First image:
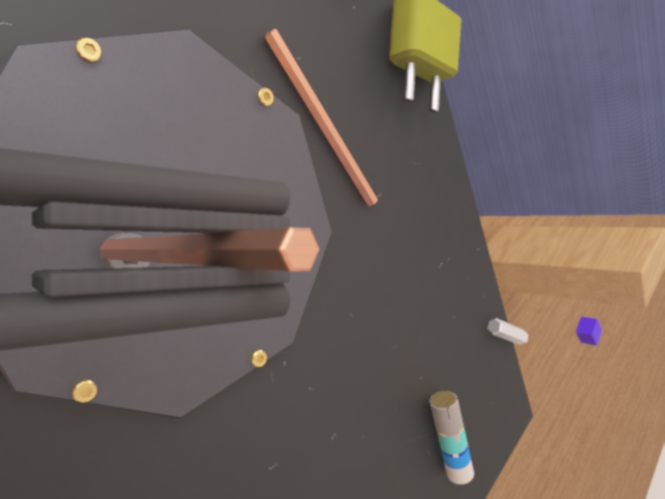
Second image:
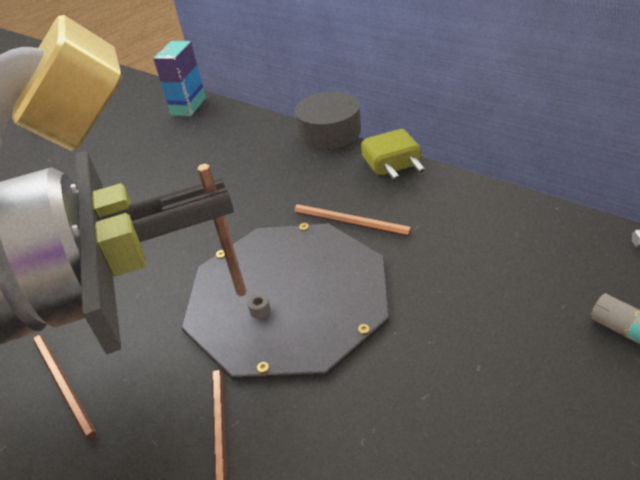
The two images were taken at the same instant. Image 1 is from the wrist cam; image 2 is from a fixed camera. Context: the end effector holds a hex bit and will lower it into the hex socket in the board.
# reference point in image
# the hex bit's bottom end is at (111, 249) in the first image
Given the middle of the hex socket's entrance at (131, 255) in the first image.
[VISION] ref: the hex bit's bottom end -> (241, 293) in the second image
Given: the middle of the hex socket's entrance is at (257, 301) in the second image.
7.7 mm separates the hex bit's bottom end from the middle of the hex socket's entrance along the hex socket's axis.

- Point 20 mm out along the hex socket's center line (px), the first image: (156, 259)
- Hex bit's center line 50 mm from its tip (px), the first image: (194, 249)
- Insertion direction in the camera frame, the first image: [-0.65, -0.05, 0.76]
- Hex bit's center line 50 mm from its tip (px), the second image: (219, 218)
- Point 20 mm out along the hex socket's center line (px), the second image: (250, 275)
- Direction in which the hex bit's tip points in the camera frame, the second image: [0.13, 0.77, 0.63]
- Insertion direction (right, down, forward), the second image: [0.11, 0.74, 0.66]
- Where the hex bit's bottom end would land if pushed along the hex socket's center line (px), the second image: (244, 303)
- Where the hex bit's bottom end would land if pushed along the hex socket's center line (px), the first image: (103, 248)

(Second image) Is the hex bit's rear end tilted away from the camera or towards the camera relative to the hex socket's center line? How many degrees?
Away, 3°

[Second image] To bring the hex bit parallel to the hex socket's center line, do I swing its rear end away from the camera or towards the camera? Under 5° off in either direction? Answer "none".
none

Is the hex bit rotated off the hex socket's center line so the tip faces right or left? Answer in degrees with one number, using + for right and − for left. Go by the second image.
0

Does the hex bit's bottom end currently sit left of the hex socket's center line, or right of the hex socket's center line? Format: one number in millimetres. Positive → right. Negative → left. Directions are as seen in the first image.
-7

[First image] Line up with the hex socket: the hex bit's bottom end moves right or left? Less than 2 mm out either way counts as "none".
Right
